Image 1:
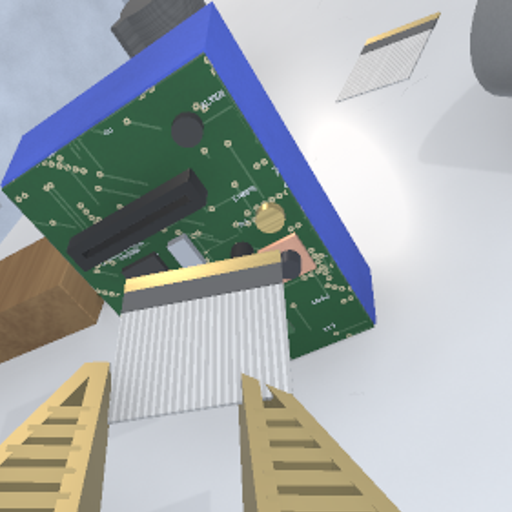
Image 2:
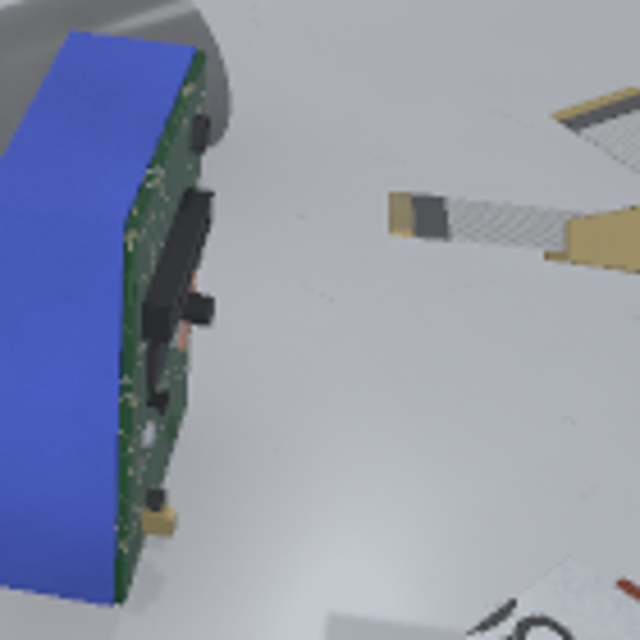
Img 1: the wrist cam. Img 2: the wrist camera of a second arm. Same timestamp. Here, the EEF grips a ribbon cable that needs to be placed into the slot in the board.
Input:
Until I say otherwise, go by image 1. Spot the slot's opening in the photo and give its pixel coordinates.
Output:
(133, 229)

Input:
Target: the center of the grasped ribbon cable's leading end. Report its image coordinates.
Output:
(201, 266)

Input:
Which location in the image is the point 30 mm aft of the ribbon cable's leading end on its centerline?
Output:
(198, 377)

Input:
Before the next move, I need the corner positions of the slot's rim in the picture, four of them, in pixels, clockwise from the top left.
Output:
(81, 254), (185, 195), (190, 201), (86, 259)

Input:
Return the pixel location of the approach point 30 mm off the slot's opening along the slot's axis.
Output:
(114, 316)

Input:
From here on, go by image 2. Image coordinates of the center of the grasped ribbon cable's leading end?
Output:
(389, 212)

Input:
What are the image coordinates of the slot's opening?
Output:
(193, 264)

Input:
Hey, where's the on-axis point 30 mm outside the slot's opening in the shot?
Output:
(372, 291)

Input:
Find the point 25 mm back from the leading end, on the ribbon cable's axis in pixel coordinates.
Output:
(534, 227)

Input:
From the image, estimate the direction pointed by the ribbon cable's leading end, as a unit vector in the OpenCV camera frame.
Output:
[-0.99, -0.11, 0.11]

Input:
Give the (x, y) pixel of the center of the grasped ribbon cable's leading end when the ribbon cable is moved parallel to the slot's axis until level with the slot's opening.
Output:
(218, 187)

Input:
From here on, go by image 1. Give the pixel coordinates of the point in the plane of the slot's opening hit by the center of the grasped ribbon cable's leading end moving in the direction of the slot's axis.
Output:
(212, 178)

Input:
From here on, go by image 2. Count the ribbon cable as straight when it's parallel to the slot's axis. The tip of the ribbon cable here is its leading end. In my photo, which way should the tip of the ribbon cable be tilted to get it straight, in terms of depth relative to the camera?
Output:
Away from the camera

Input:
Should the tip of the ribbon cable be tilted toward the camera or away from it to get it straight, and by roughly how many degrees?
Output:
Away from the camera, 3°

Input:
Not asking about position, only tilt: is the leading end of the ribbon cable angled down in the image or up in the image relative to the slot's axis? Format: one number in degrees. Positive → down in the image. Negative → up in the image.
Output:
2

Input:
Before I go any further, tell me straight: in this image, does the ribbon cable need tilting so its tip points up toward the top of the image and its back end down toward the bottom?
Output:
Yes

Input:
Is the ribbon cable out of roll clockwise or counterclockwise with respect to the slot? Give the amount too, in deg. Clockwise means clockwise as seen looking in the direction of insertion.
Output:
Clockwise, 20°

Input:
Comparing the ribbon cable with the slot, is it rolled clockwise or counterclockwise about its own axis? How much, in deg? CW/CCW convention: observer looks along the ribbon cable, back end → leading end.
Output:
Clockwise, 20°

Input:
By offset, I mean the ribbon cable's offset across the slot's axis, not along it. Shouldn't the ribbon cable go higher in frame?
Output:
No

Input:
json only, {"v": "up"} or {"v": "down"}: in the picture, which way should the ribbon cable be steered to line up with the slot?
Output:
{"v": "down"}

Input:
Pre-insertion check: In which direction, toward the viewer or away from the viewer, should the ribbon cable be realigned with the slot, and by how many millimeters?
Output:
Toward the viewer, 17.8 mm

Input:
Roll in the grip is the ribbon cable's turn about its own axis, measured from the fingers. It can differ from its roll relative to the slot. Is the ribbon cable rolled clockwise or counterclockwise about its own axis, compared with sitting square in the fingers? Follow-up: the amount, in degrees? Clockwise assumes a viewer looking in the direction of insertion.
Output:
Counterclockwise, 15°

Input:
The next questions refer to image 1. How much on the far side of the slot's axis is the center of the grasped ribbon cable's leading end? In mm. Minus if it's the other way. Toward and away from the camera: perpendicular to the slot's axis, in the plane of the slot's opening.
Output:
-16.5
